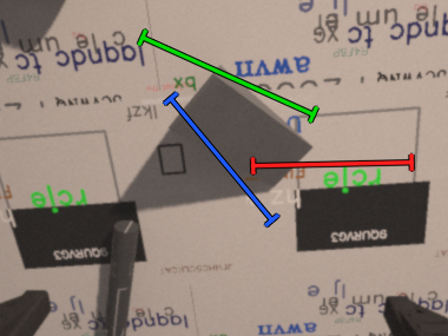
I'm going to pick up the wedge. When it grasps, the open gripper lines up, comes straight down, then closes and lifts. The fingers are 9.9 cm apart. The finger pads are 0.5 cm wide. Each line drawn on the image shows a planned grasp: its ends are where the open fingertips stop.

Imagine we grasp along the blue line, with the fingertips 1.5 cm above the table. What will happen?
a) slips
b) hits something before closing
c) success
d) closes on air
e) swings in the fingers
a
